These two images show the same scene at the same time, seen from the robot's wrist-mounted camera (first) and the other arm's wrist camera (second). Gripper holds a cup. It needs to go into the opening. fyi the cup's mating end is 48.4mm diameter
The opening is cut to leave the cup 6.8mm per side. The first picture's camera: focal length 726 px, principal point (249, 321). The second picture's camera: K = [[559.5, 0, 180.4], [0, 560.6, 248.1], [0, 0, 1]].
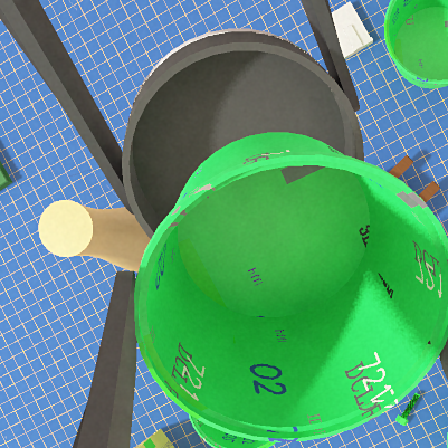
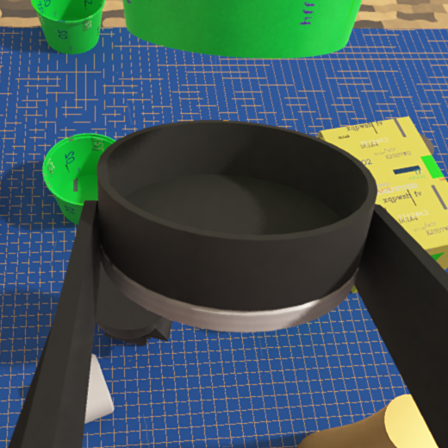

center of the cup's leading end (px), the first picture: (273, 231)
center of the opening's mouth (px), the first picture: (244, 170)
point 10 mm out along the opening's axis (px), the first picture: (247, 182)
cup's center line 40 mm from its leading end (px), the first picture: (296, 312)
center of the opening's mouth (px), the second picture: (235, 167)
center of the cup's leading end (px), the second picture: (235, 30)
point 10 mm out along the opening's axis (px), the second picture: (239, 127)
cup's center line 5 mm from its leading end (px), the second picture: (238, 6)
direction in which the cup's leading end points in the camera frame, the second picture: [-0.05, 0.84, 0.54]
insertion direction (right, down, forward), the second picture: [-0.04, 0.84, 0.54]
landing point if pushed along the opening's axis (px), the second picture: (224, 155)
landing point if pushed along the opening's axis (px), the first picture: (261, 189)
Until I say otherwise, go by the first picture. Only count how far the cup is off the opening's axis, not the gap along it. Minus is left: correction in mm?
-3.0 mm
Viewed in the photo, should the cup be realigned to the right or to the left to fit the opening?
Left
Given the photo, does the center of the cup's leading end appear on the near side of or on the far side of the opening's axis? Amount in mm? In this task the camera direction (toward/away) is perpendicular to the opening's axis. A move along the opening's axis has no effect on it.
far side, 6.7 mm
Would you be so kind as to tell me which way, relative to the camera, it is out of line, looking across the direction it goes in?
Away from the camera
